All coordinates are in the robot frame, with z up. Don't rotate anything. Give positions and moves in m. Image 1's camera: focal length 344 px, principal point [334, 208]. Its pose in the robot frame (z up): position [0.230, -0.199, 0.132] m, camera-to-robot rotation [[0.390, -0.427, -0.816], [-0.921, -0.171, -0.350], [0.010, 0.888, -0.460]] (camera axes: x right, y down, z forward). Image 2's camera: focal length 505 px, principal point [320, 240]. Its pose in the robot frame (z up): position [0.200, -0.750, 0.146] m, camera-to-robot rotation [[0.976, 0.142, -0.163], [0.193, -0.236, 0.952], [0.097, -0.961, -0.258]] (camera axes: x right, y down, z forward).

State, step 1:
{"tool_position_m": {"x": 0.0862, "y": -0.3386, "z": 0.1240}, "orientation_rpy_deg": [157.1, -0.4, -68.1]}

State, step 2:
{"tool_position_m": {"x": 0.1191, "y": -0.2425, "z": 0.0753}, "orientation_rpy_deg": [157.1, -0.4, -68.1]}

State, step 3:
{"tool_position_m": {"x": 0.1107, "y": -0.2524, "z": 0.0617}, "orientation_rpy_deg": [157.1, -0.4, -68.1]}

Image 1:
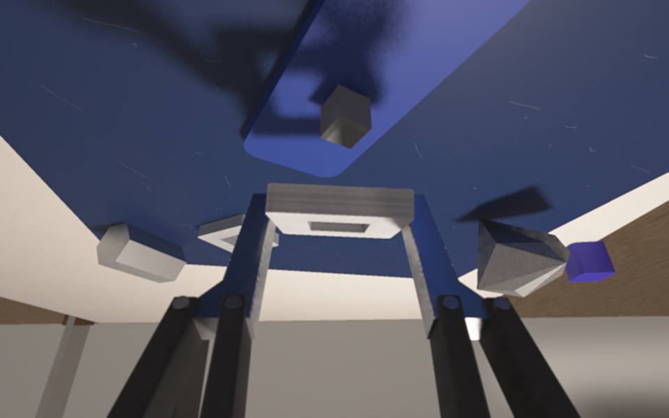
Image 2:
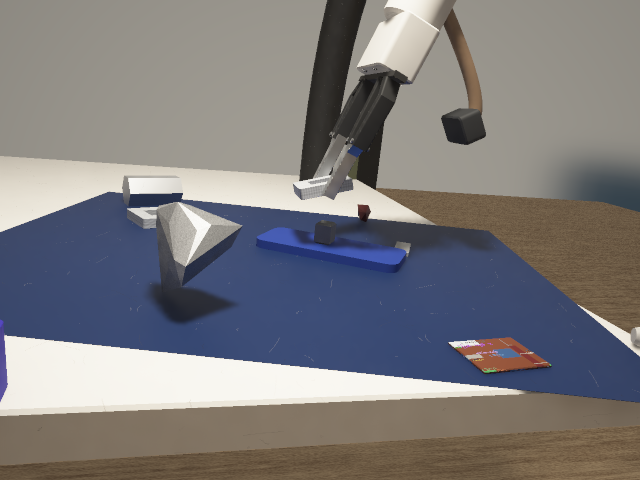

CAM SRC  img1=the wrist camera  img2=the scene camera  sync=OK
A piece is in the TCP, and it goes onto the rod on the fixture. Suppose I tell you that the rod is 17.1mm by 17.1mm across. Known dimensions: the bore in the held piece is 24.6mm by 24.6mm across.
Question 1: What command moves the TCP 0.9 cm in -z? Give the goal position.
{"x": 0.1107, "y": -0.2524, "z": 0.0527}
